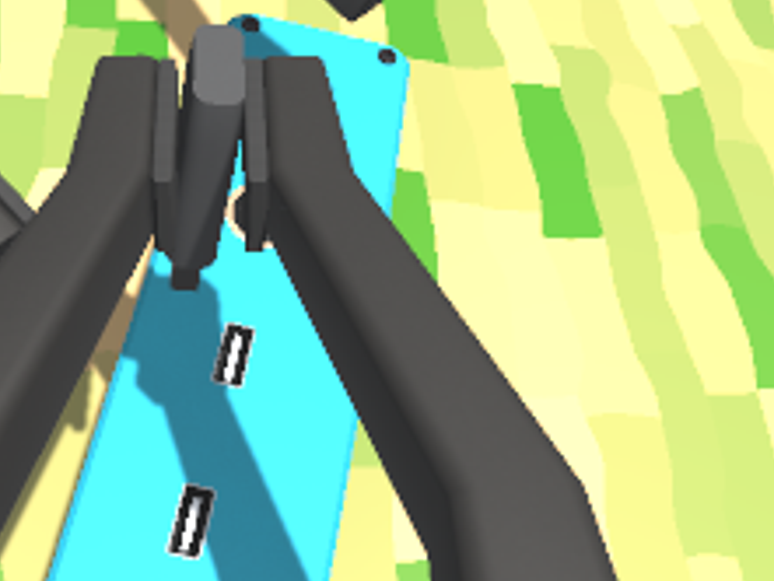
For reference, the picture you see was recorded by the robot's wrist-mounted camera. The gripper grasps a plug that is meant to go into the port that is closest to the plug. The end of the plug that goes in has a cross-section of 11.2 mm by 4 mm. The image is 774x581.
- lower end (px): (184, 261)
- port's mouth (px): (233, 354)
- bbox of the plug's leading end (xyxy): [170, 231, 198, 292]
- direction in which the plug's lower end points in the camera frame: [-0.11, 0.69, 0.71]
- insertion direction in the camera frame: [-0.09, 0.67, 0.74]
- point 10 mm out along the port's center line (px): (242, 322)
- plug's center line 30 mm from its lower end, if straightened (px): (206, 124)
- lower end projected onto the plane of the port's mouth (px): (170, 350)

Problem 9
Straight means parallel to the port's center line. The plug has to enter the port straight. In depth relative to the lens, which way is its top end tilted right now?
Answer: Away from the lens

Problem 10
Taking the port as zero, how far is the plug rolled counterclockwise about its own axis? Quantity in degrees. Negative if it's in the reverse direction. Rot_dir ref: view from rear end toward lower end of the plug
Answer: 12

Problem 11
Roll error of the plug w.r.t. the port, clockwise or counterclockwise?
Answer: counterclockwise
